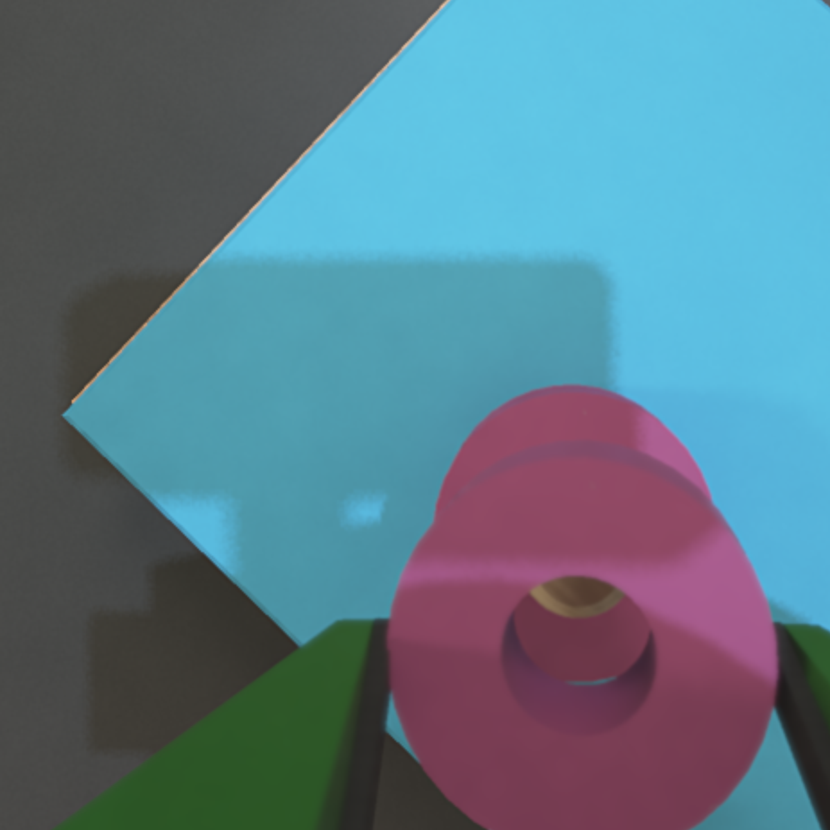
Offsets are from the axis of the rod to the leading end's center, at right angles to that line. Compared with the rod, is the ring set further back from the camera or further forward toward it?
Further back
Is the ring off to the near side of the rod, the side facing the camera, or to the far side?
far
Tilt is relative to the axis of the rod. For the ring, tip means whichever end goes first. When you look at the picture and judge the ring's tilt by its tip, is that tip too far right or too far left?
The tip is too far right.
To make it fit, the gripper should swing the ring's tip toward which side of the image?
Left
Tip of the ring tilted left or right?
Right
